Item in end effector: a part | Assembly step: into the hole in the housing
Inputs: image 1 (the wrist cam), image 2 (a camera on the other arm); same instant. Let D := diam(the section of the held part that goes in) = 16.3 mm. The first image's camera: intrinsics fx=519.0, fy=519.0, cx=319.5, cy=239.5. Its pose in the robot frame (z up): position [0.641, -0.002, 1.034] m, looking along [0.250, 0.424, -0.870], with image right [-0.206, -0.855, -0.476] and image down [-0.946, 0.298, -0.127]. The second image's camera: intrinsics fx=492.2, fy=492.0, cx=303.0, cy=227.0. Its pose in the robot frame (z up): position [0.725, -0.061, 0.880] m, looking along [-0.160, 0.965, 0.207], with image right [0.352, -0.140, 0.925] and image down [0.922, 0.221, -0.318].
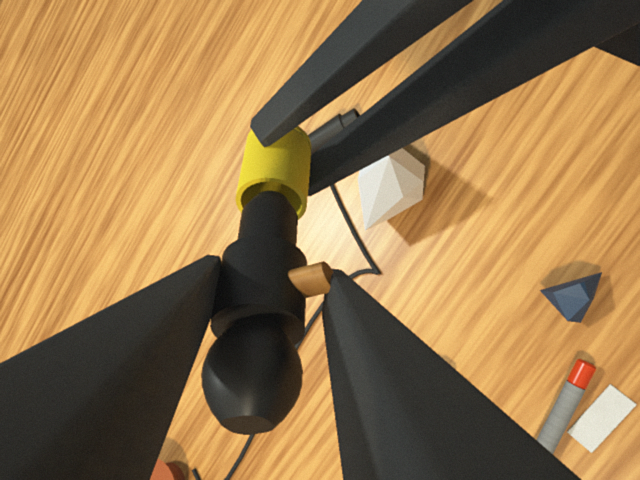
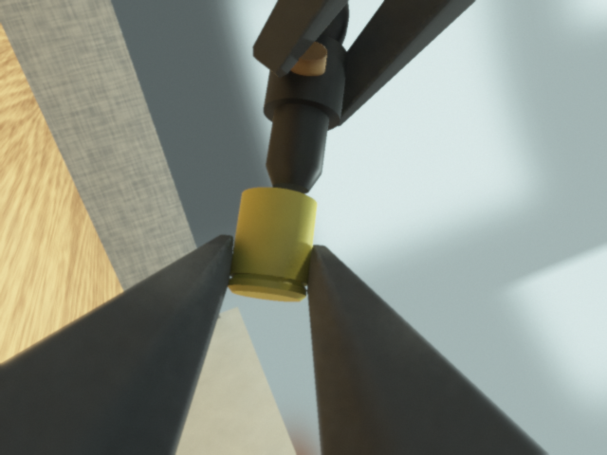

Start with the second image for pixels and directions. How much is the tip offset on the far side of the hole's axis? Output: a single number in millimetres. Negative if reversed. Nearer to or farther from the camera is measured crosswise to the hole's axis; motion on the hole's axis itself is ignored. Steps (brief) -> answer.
The second image: tip at (290, 189), hole at (279, 199)
The first image: tip at (271, 203), hole at (271, 203)
Let g be the gap along the axis, d the offset away from the second image's camera, and s the offset to the right in the second image
s ≈ 2.7 mm
In the second image it looks 3.5 mm out along the axis: 0.96 g - 0.29 d = 3.5
In the first image it looks 0.0 mm across the axis (right is positive): -0.8 d - 0.6 s = 0.0
Solving: g = 3.0 mm, d = -2.0 mm
So: -2.0

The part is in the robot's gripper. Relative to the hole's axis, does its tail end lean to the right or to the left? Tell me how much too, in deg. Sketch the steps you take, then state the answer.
Tip at (290, 189)
30 mm back along its center line: (305, 92)
If it were straight, that would be at (303, 93)
The difference has a component of 1.3 px to the right
At about 3.38 px/mm, that's 1.3 / 3.38 = 0.4 mm
Its tail end leans asin(0.4 / 30) = 1° that way, so its tip points to the left
So: 1 deg right

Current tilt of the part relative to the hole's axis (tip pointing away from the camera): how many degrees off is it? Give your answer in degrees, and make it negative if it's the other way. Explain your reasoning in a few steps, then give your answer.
Tip at (290, 189)
30 mm back along its center line: (305, 92)
If it were straight, that would be at (303, 93)
The difference has a component of 1.7 px nearer to the camera
At about 1.69 px/mm, that's 1.7 / 1.69 = 1.0 mm
Its tail end leans asin(1.0 / 30) = 2° that way, so its tip points further from the camera
So: 2
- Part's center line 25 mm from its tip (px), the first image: (263, 271)
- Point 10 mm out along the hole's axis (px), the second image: (284, 167)
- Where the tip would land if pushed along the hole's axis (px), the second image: (289, 199)
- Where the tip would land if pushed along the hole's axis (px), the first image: (272, 195)

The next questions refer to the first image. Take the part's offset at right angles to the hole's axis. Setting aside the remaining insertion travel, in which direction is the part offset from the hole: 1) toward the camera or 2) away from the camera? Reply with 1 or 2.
1

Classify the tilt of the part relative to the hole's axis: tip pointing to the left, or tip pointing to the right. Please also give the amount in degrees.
1 deg left
